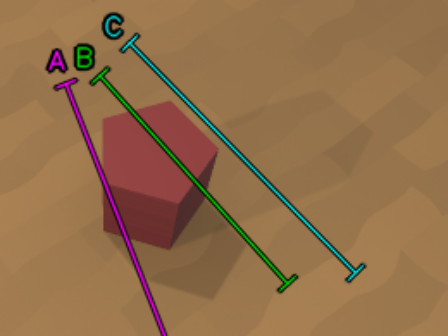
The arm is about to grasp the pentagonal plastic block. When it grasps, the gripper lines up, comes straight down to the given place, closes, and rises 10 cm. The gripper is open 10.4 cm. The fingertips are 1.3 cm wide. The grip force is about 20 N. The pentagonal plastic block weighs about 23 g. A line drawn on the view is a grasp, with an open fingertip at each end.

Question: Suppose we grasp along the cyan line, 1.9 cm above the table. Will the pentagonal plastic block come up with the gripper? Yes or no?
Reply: No
